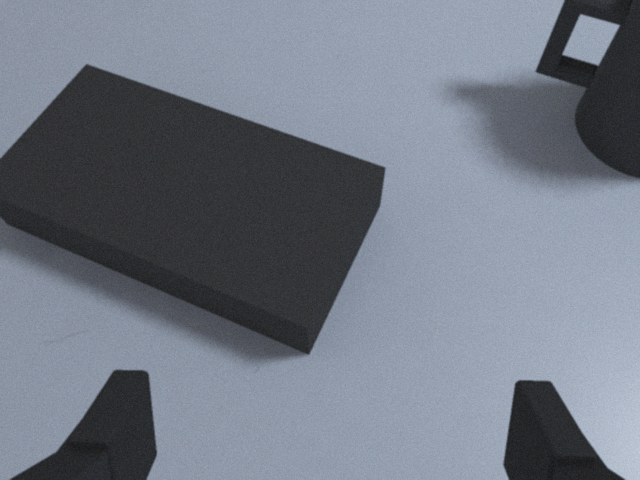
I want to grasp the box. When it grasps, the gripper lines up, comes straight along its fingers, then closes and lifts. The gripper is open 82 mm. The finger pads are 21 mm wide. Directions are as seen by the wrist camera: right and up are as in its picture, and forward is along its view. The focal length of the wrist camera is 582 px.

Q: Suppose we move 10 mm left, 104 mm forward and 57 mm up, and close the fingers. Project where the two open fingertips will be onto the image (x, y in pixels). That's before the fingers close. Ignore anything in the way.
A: (202, 201) and (402, 204)

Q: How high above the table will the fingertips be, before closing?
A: 41 mm

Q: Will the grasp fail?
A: Yes
